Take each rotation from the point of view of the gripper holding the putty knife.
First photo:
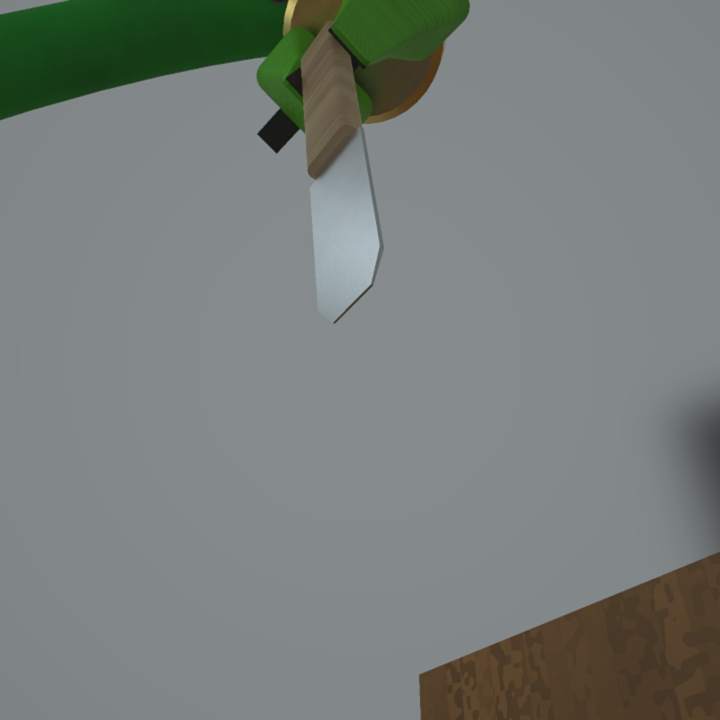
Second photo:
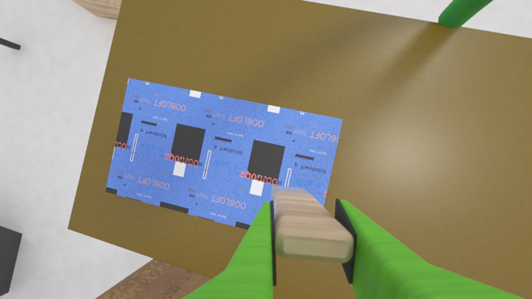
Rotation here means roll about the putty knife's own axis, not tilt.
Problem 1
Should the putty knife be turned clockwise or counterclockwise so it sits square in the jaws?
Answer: Counterclockwise
